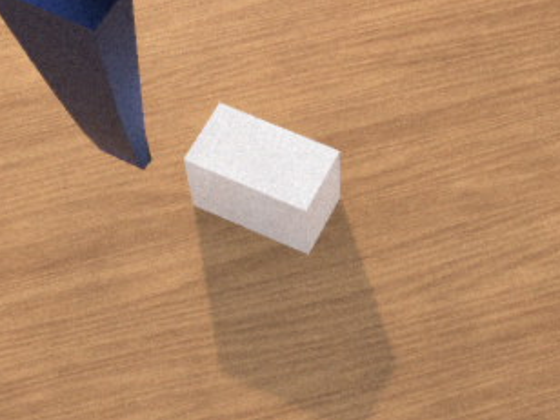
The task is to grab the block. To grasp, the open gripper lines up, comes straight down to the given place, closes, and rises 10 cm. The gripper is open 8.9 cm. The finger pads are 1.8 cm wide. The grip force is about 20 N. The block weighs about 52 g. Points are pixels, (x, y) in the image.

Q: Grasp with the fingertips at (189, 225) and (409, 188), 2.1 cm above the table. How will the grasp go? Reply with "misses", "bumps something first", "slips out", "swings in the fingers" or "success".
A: slips out
